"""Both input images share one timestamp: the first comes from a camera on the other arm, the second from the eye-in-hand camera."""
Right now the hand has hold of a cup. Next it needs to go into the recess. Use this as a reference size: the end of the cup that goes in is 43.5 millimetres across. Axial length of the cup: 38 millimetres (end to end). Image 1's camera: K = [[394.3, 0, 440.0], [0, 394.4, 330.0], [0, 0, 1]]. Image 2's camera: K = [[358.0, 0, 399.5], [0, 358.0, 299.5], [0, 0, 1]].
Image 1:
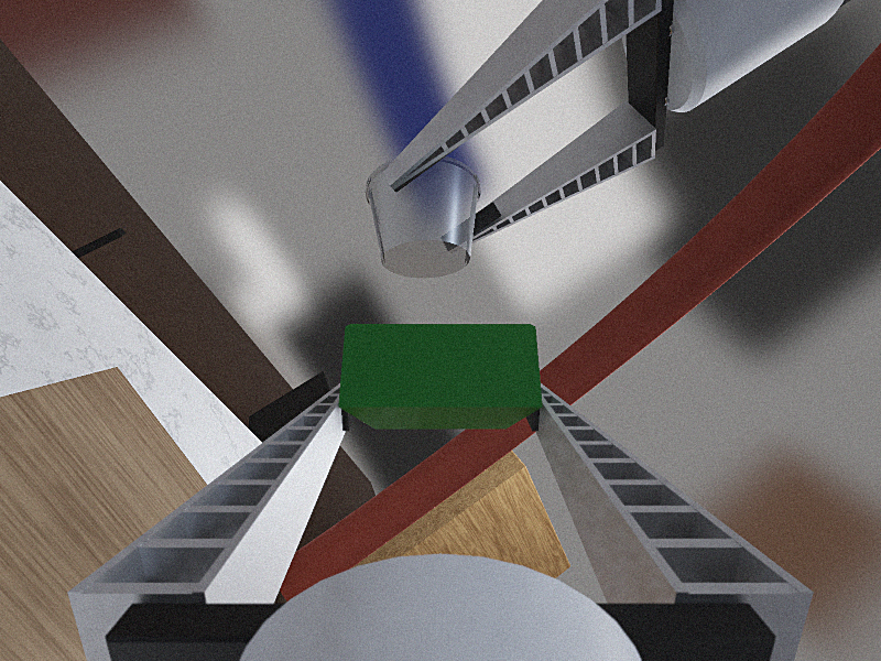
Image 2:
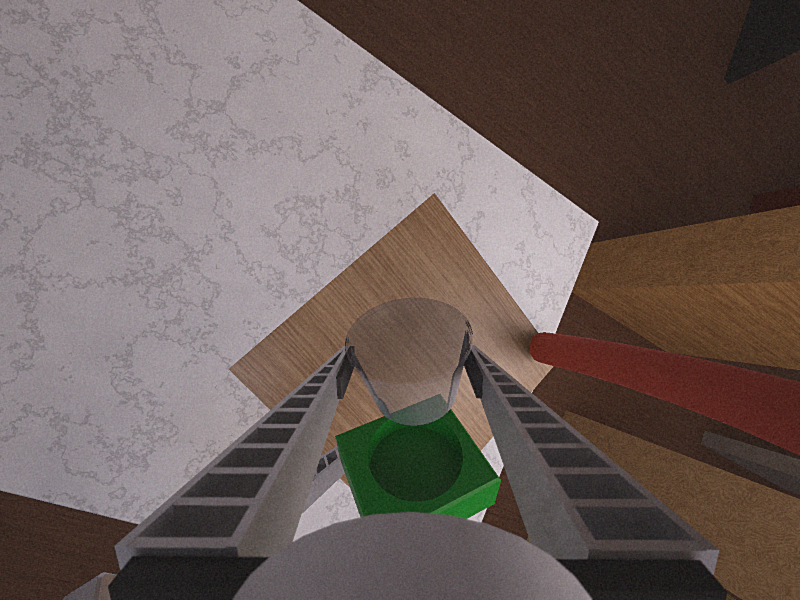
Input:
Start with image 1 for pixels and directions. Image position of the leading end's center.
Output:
(426, 261)
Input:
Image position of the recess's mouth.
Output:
(437, 353)
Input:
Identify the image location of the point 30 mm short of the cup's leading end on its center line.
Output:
(423, 207)
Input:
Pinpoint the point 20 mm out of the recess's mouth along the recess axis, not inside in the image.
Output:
(437, 311)
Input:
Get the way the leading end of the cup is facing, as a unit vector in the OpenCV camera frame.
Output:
[0.04, 0.97, -0.25]
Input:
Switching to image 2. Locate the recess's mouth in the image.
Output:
(415, 452)
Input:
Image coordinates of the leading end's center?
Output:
(415, 389)
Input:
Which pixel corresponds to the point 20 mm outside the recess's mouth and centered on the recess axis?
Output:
(415, 432)
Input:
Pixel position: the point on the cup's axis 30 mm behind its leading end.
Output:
(409, 347)
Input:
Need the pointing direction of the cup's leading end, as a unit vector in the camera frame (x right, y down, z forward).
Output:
[0.11, 0.81, 0.58]
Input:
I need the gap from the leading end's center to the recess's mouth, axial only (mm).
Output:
48.1 mm
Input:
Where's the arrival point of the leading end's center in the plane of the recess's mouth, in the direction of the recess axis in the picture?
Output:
(414, 442)
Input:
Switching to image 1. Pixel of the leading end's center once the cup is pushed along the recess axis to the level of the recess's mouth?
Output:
(424, 355)
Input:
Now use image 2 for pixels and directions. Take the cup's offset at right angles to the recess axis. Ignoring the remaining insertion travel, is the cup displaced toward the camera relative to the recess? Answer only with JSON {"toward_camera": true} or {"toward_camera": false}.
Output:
{"toward_camera": false}
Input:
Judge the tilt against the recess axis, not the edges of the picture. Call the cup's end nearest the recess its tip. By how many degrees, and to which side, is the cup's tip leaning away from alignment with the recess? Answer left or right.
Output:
5 degrees, right
